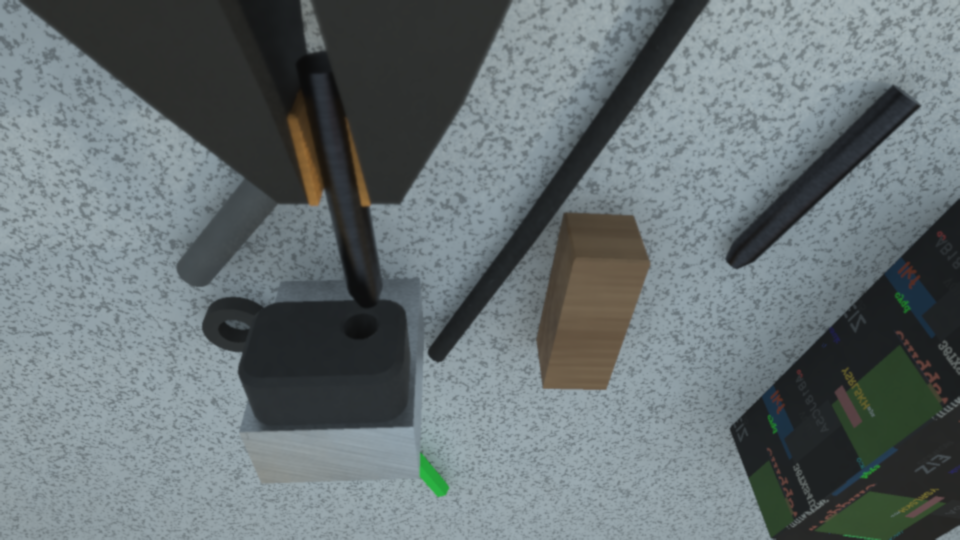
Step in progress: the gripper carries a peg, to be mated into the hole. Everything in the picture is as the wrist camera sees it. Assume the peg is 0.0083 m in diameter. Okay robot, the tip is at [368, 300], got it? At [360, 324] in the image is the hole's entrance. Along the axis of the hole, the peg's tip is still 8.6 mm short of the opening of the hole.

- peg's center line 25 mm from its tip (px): [351, 219]
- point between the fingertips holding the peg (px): [346, 185]
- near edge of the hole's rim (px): [362, 337]
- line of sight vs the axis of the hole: 44°
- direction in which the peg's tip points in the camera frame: [0.01, 0.71, 0.71]
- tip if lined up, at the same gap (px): [356, 299]
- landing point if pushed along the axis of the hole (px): [372, 325]

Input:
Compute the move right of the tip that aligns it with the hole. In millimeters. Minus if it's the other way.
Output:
-3

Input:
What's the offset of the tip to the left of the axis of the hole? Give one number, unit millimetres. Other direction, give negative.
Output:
-3

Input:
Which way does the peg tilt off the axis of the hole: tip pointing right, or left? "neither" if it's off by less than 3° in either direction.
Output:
neither

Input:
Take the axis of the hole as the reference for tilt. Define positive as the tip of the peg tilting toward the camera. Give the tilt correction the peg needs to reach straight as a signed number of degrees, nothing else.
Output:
2

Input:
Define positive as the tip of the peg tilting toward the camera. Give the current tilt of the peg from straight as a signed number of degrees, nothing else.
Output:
-2

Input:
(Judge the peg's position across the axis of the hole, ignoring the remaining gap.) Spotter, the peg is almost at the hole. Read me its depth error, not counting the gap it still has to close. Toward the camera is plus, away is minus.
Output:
+1 mm

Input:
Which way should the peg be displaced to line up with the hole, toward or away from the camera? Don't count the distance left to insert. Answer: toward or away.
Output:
away
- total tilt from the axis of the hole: 3°
